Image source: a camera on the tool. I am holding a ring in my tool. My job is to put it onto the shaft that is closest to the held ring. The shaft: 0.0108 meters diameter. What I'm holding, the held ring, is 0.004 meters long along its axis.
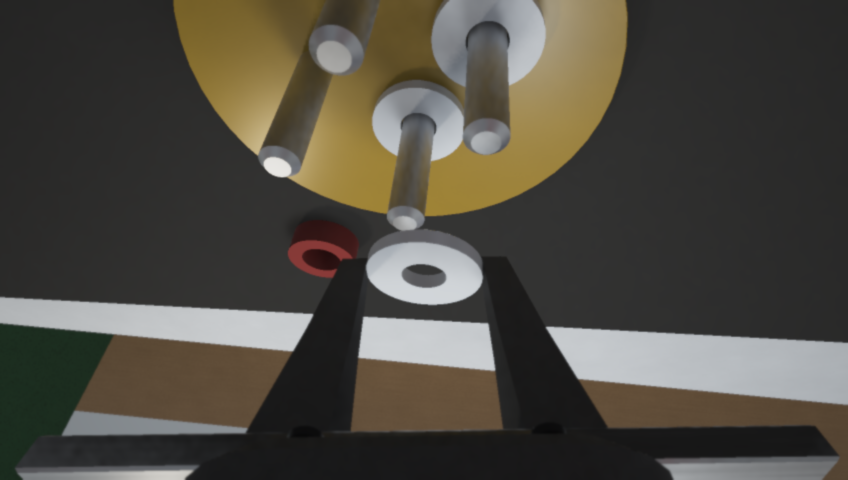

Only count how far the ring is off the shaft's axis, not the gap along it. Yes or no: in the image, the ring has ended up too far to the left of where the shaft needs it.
No

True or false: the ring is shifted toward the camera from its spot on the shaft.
False

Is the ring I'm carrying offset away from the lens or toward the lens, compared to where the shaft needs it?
It's offset away from the lens.

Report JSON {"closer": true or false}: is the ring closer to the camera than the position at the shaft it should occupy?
{"closer": false}
